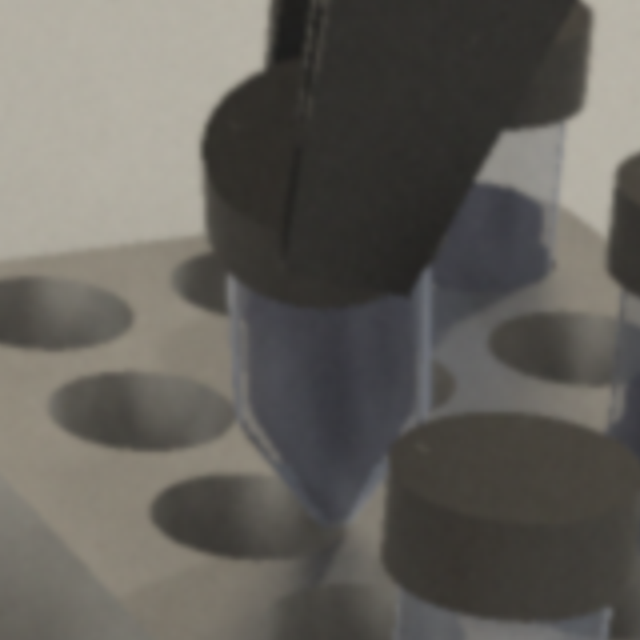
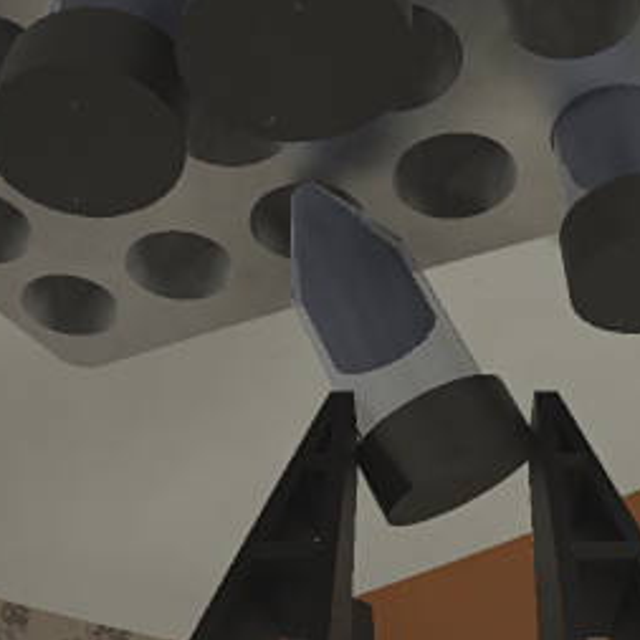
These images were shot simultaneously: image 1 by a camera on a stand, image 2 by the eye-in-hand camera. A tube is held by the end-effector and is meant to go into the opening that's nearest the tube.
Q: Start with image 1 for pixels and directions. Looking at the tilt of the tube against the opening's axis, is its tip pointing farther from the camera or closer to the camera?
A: farther

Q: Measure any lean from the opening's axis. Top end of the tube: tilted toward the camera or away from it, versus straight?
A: Toward

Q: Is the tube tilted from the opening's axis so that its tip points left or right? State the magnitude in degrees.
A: right, 4°

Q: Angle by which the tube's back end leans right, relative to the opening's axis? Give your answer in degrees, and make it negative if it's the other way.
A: -4

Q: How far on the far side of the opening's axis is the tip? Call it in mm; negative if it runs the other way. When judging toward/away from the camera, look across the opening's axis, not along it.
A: 0.8

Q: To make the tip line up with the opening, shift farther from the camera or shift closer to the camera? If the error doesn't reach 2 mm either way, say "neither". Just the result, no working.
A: neither
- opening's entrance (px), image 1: (247, 516)
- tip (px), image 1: (334, 509)
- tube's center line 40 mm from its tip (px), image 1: (329, 301)
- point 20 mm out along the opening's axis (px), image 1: (257, 374)
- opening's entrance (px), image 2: (308, 223)
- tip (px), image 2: (304, 193)
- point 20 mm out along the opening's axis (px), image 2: (305, 299)
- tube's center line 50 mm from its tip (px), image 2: (416, 398)
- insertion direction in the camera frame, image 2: [-0.06, -0.85, 0.52]
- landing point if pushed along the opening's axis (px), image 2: (305, 187)
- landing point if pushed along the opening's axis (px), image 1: (333, 520)
